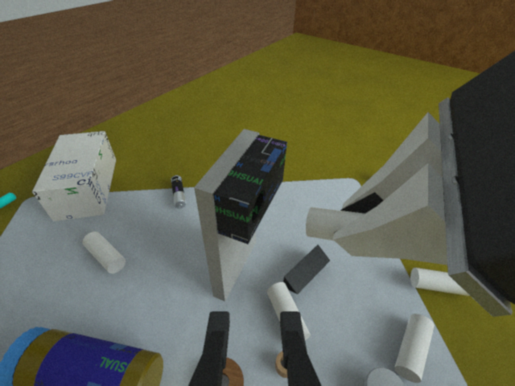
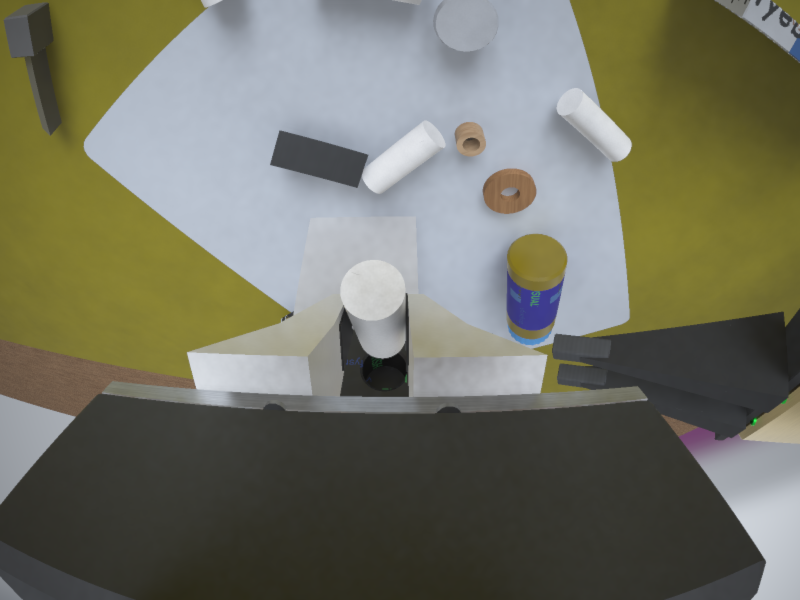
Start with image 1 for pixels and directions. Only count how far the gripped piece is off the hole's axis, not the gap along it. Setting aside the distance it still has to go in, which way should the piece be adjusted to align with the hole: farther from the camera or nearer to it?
Farther
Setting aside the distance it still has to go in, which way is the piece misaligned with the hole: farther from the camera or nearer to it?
Nearer
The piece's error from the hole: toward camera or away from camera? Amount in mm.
Toward camera, 1.2 mm.
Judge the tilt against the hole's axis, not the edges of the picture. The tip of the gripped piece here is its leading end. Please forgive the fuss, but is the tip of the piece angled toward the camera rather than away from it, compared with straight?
No
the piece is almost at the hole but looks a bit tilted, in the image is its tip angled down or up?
its tip is angled down.
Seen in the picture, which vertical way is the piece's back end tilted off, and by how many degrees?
Up, 10°
